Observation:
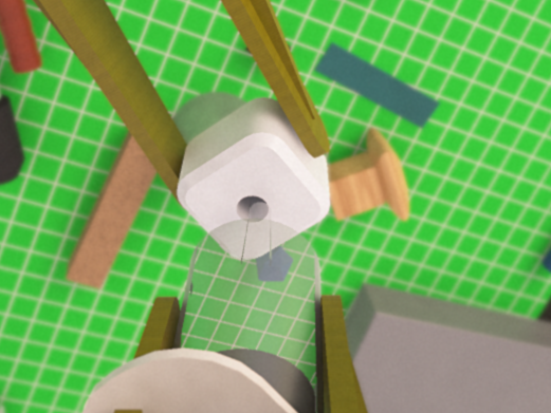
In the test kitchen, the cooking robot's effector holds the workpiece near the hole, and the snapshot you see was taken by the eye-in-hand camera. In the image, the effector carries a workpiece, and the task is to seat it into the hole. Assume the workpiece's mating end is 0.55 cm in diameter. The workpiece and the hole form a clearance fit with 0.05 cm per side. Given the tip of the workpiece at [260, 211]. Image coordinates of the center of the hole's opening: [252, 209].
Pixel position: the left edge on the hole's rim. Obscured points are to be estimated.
[236, 208]
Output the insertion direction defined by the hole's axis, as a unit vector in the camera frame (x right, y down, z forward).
[-0.01, -0.48, 0.88]
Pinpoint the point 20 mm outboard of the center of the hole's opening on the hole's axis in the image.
[248, 271]
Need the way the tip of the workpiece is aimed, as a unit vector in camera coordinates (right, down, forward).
[0.01, -0.47, 0.88]
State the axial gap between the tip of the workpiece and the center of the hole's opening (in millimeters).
2.9 mm
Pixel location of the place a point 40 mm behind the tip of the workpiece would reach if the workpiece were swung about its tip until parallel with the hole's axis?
[252, 356]
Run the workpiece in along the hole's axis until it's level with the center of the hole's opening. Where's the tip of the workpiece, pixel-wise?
[260, 203]
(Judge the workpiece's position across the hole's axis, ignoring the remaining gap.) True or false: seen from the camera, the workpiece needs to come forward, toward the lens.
False
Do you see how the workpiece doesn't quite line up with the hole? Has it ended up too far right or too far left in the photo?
It's ended up too far right.
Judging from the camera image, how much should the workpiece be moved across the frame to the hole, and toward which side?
1.6 mm toward the left
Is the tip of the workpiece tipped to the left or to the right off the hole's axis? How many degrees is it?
Right, 1°
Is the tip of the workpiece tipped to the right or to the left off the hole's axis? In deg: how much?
Right, 1°
